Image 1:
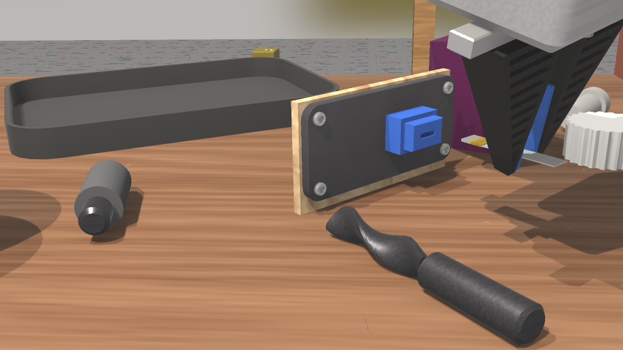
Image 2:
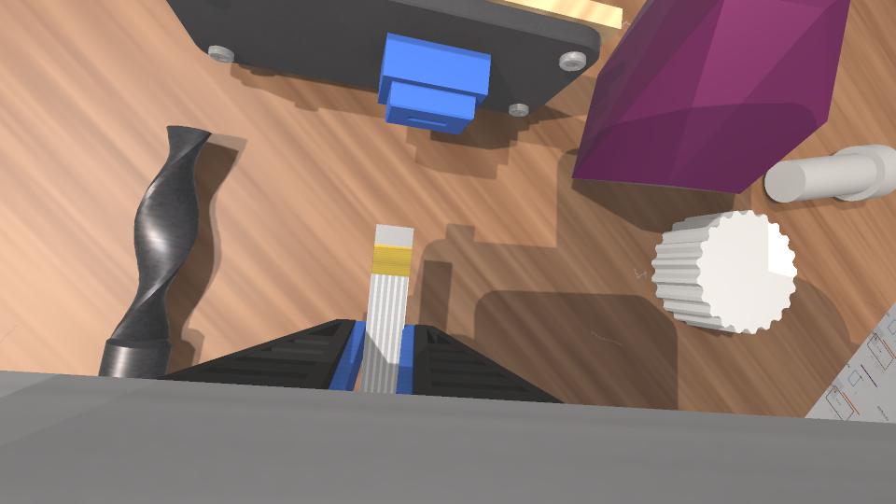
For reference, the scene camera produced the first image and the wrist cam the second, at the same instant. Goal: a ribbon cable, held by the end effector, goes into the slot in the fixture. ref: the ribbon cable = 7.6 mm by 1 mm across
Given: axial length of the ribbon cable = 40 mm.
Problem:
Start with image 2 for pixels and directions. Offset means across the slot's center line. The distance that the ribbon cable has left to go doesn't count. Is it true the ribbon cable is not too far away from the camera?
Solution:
Yes
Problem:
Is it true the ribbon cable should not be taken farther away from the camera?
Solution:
No
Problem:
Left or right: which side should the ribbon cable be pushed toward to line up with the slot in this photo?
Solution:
right
